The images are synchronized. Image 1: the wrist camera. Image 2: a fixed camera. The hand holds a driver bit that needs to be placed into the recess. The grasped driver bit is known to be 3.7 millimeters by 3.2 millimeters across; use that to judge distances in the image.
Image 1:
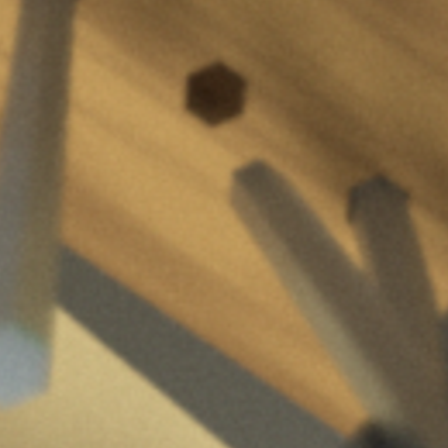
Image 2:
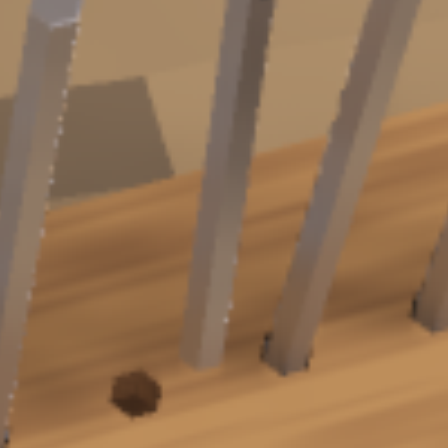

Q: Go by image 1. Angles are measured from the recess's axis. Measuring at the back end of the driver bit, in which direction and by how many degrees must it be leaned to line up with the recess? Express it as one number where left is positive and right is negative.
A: +6°
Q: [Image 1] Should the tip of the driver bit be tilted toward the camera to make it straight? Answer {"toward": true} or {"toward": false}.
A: {"toward": true}
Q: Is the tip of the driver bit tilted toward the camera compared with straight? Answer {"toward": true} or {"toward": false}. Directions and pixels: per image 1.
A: {"toward": false}
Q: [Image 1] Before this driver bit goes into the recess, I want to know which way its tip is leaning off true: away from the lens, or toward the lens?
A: Away from the lens
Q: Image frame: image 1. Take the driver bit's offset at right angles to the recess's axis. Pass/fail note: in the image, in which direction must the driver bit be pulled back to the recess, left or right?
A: Left
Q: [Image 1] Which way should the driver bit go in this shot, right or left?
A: It should go left.
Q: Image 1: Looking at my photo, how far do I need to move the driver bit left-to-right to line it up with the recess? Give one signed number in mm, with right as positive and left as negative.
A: -2 mm
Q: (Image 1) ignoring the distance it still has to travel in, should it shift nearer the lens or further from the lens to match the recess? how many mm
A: nearer the lens, 4 mm
